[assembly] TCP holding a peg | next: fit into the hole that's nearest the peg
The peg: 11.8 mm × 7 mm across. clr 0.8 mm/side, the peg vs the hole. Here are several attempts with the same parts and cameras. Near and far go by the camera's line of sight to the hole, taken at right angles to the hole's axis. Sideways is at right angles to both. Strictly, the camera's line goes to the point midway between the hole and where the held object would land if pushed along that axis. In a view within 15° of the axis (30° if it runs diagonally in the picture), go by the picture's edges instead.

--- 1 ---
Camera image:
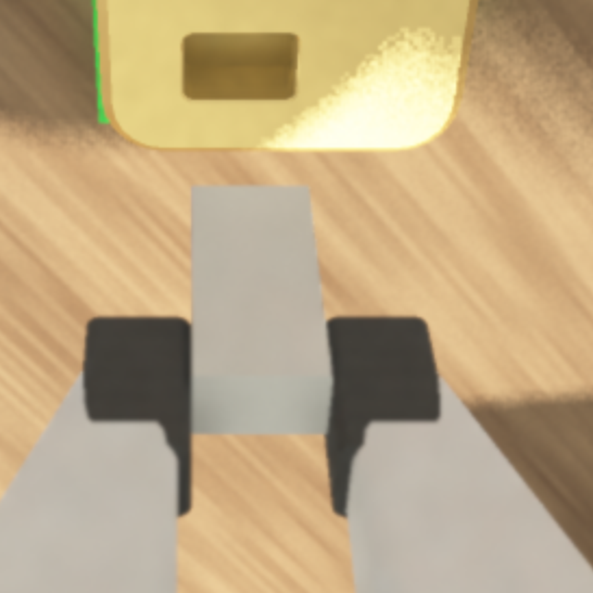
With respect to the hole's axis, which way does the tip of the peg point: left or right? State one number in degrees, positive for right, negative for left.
0

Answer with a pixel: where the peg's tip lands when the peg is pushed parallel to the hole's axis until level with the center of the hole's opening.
(240, 68)

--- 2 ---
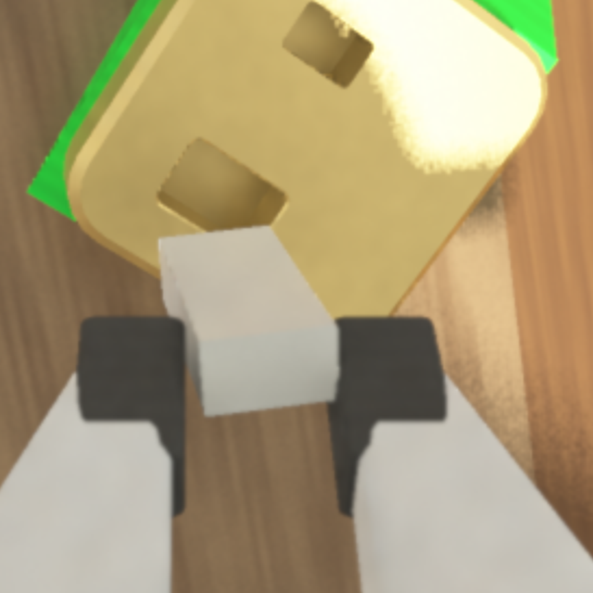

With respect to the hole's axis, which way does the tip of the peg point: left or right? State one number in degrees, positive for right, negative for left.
0

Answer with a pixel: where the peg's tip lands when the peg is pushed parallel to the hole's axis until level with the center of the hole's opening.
(193, 218)

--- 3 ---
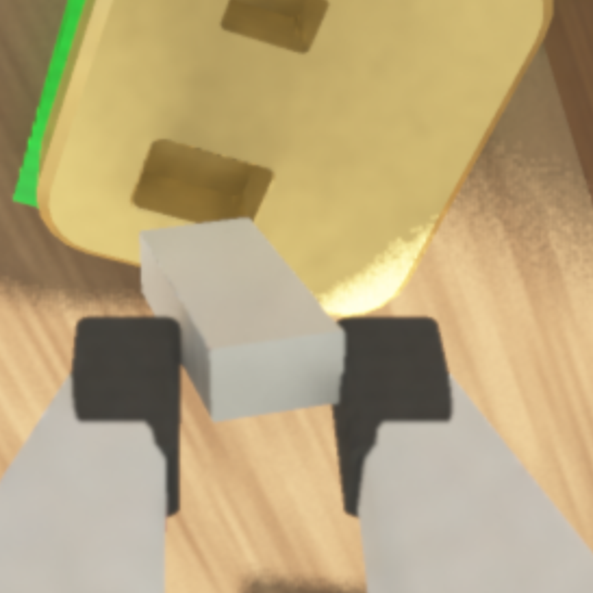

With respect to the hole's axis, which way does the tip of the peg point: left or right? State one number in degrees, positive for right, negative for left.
-12

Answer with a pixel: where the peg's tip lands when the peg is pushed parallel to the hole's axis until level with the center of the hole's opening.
(192, 217)

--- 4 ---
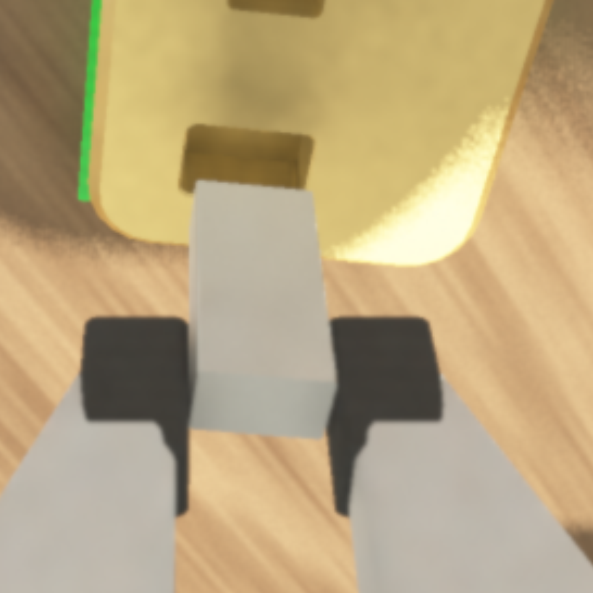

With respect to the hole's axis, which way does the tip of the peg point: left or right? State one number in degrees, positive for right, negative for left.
0

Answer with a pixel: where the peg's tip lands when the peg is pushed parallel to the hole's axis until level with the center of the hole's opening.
(246, 165)

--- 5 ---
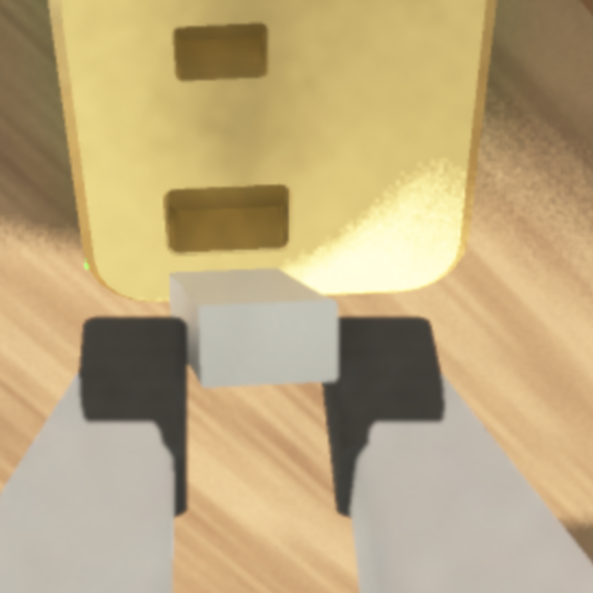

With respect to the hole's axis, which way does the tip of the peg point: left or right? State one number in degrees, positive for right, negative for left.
-7

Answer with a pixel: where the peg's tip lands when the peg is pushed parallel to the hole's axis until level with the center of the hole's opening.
(223, 240)

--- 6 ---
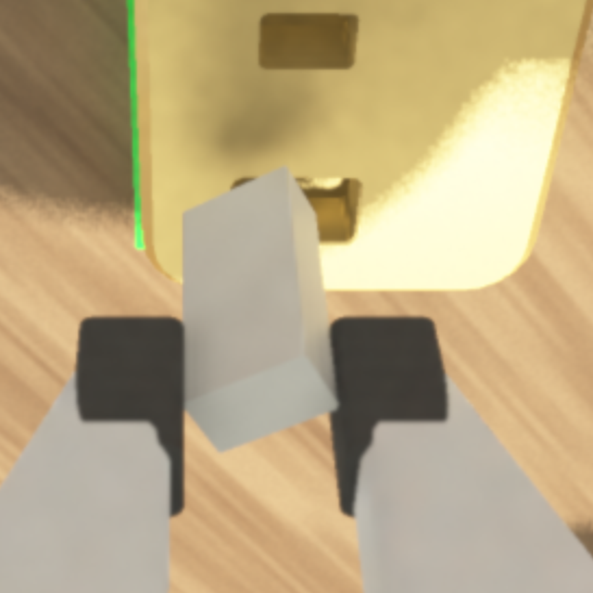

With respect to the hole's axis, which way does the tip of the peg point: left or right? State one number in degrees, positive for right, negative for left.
-1

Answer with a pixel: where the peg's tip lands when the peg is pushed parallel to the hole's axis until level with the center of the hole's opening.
(247, 175)

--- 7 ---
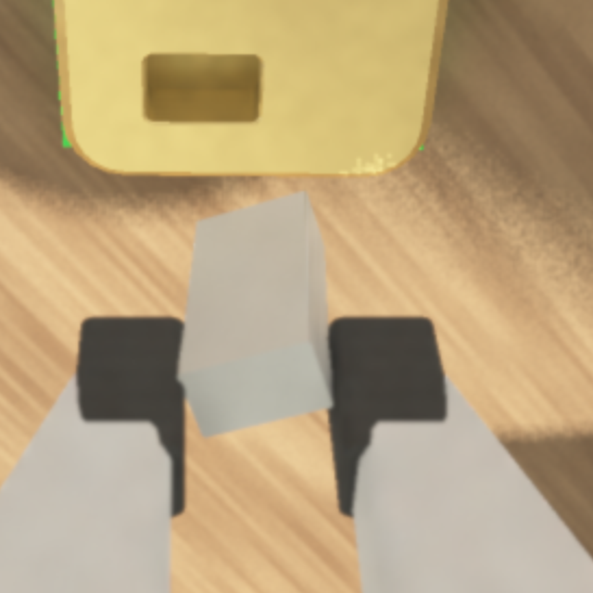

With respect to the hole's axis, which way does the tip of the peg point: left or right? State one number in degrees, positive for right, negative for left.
2

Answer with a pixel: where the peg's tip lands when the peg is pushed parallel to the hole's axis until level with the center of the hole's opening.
(255, 117)

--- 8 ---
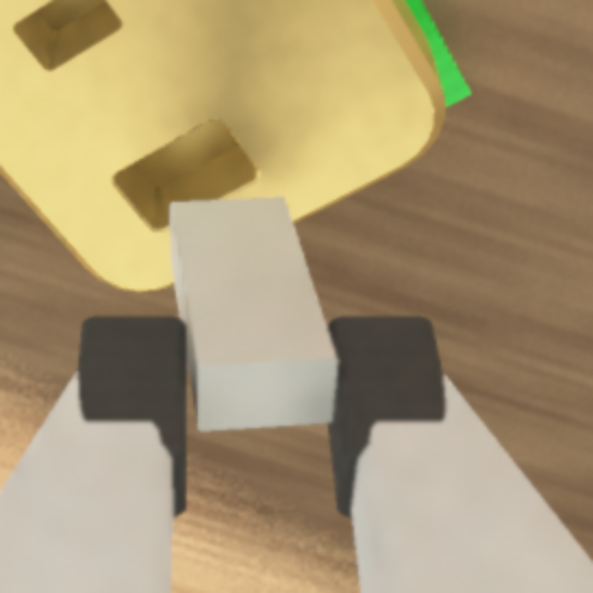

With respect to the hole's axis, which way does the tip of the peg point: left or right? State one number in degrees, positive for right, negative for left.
-6

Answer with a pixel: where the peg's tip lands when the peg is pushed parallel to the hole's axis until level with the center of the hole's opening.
(225, 193)
